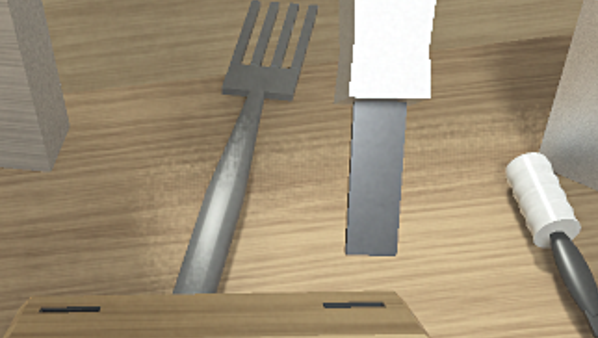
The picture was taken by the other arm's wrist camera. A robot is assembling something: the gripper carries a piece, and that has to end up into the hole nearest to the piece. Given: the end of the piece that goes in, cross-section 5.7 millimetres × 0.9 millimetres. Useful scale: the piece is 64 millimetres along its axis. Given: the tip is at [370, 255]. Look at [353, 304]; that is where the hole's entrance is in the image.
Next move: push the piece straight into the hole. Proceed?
No. Tilt the piece's tail end 11 deg toward the camera, pivoting on its tip. Turn it 3 deg clockwise, as seen from its tail end. Move the piece 1.5 mm left and 1.4 mm away from the camera. Then guide it straight in.
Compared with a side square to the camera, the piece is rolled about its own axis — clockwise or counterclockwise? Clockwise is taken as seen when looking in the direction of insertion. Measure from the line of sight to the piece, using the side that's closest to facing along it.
counterclockwise
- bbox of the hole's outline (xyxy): [324, 302, 383, 307]
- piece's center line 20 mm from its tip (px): [382, 63]
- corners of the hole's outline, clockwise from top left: [324, 303], [380, 302], [383, 306], [326, 307]
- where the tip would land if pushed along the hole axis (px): [367, 309]
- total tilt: 11 deg
